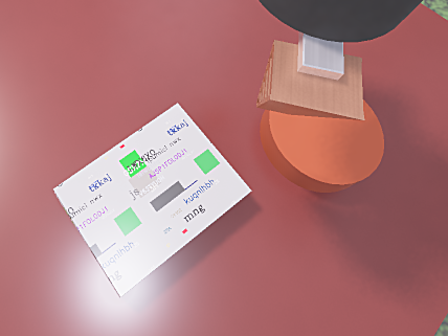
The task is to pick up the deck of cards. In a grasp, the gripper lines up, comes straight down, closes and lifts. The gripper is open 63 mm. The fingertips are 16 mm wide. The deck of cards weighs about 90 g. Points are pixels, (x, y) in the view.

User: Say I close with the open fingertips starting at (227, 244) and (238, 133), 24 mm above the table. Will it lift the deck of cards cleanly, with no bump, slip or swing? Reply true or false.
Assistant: false
